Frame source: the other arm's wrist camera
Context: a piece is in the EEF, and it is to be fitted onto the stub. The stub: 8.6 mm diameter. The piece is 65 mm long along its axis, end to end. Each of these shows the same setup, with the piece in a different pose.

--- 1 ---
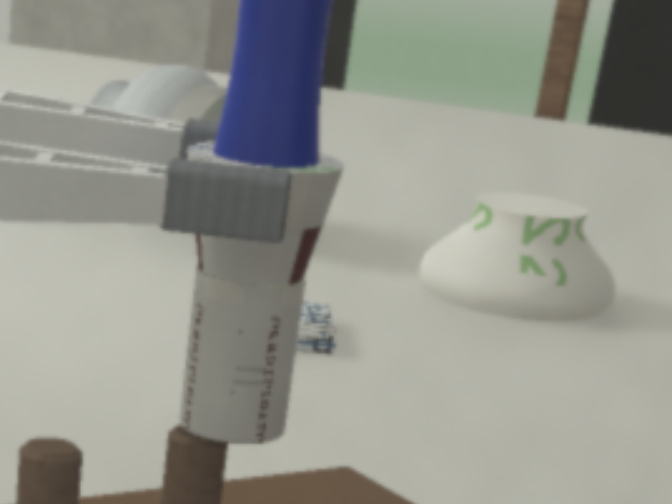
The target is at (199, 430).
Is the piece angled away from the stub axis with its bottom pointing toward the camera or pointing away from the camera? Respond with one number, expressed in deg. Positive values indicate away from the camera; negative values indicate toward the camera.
0
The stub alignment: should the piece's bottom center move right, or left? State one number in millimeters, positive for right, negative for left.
-4

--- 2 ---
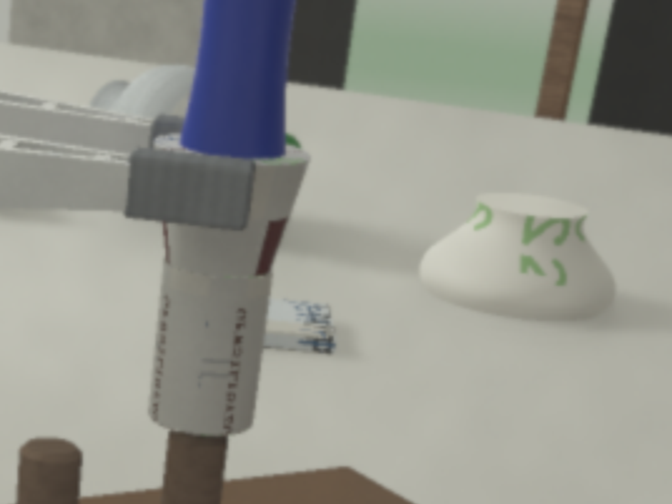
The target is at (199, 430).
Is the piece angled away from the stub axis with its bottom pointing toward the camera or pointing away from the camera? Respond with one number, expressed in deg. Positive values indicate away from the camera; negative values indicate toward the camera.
0
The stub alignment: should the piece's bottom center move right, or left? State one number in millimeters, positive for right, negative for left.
0

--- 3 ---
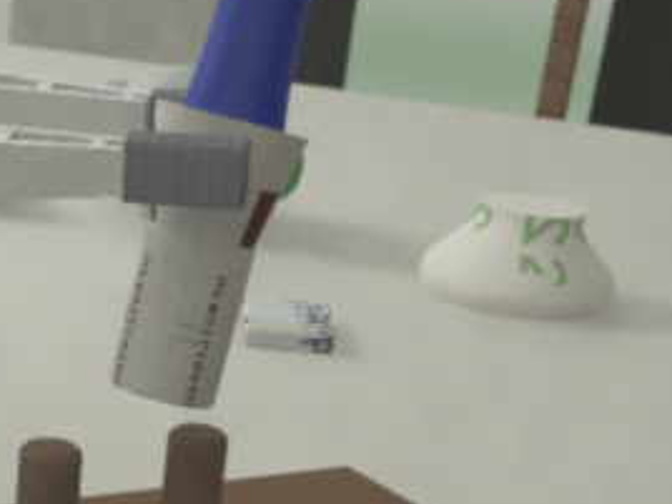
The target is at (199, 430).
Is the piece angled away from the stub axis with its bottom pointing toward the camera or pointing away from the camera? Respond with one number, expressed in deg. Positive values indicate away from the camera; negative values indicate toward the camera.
-8
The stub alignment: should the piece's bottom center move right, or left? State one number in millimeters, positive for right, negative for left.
6

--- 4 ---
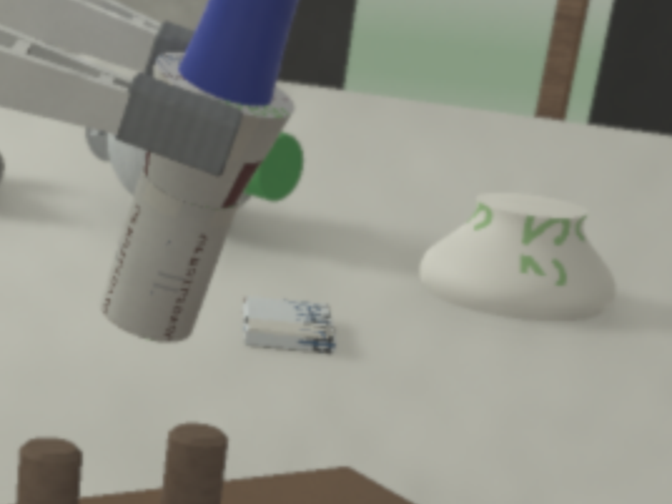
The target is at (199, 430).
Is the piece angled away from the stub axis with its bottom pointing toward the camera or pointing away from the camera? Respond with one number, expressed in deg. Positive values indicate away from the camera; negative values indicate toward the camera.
9
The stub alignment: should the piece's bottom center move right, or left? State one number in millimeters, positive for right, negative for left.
9
